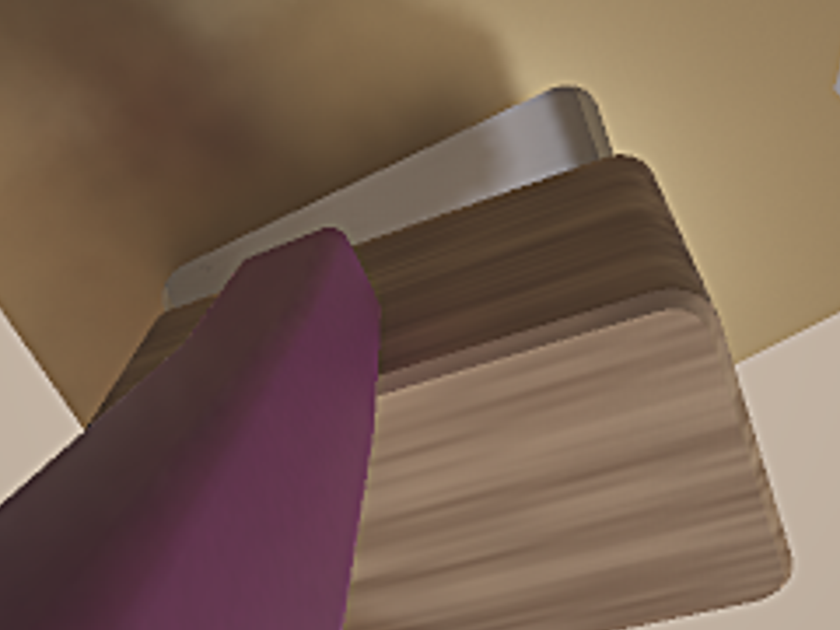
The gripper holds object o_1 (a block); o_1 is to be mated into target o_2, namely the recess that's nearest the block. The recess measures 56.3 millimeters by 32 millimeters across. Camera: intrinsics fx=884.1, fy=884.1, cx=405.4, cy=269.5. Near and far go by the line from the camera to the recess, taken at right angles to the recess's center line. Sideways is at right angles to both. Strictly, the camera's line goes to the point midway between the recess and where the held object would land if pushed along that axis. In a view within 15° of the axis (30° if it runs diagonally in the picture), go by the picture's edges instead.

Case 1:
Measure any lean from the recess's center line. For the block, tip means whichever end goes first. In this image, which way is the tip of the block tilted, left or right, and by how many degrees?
Right, 18 degrees
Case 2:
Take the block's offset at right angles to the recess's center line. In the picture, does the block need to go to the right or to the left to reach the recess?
It needs to go to the right.
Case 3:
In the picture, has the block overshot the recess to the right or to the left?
It has overshot to the left.
